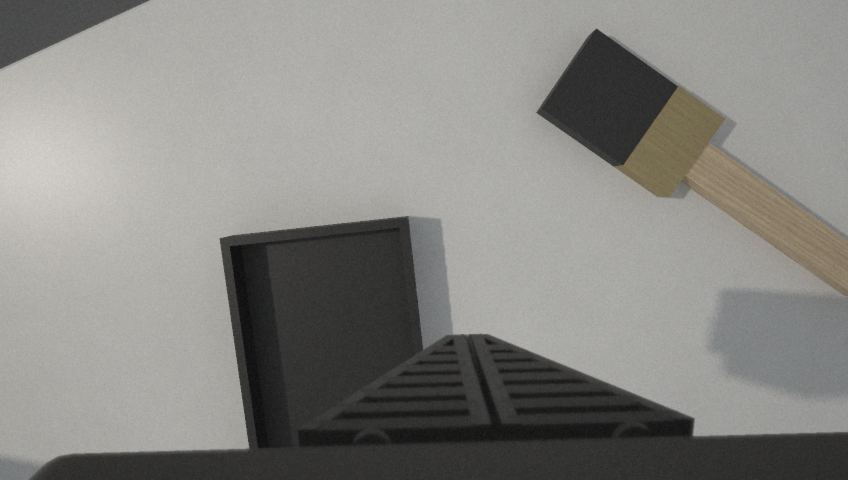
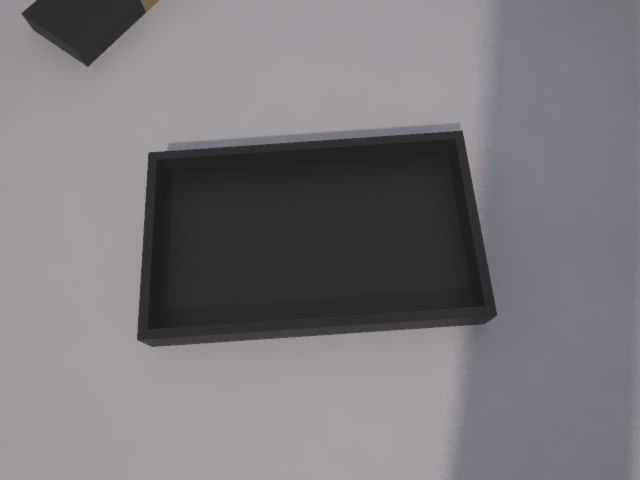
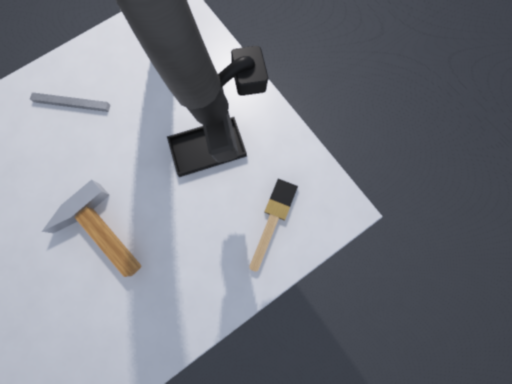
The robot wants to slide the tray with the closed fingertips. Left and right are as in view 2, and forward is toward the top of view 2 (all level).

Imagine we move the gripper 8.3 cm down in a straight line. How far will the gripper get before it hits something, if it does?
All the way
